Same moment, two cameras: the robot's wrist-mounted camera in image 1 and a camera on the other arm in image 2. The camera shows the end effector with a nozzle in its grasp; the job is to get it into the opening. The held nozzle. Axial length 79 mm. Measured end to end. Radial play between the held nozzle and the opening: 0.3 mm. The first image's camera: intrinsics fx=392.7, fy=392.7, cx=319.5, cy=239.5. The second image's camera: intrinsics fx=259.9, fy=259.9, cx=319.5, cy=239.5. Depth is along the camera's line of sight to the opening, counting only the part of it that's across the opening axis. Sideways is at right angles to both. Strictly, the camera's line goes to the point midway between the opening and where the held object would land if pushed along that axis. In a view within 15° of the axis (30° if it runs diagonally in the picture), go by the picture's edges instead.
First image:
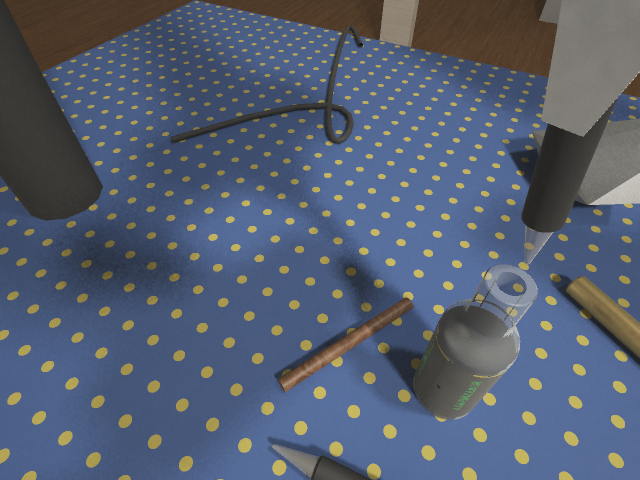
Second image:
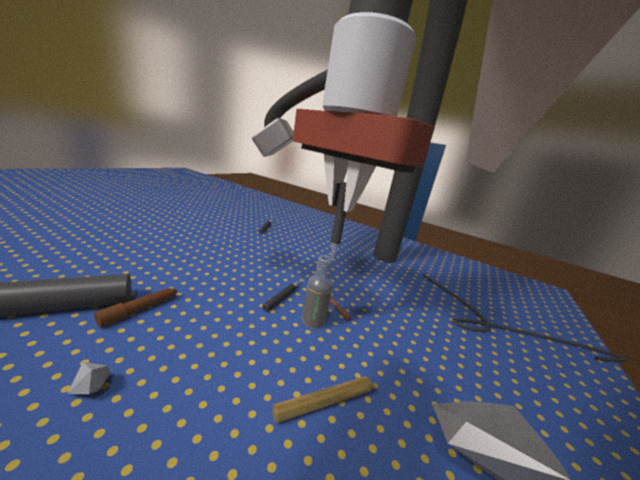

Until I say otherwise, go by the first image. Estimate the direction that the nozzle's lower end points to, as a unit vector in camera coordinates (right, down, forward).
[0.18, 0.64, 0.75]
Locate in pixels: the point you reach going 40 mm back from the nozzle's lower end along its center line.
(564, 156)
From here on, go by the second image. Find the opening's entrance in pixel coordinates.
(325, 258)
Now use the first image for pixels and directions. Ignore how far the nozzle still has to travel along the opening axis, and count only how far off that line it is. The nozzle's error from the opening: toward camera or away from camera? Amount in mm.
Away from camera, 9 mm.
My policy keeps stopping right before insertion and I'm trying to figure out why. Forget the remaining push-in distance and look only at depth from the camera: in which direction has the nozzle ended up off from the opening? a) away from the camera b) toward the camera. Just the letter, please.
a
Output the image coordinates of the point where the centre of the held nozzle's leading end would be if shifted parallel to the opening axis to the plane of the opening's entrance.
(525, 265)
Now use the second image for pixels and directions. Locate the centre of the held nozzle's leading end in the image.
(332, 260)
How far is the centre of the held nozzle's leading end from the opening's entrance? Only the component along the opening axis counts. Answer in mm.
1 mm
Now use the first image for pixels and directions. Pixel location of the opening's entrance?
(511, 283)
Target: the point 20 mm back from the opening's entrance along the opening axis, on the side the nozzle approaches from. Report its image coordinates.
(540, 238)
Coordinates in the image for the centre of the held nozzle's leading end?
(527, 262)
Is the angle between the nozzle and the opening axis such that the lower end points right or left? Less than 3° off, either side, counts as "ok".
Right
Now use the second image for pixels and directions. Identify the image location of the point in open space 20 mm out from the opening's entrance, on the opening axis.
(328, 240)
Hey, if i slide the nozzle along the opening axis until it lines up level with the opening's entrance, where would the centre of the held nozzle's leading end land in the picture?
(332, 261)
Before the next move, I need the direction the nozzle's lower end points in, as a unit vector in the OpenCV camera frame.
[-0.16, 0.97, 0.19]
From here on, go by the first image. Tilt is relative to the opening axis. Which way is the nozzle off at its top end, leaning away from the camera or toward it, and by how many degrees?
Toward the camera, 7°
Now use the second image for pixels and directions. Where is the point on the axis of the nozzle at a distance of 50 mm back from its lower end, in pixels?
(340, 212)
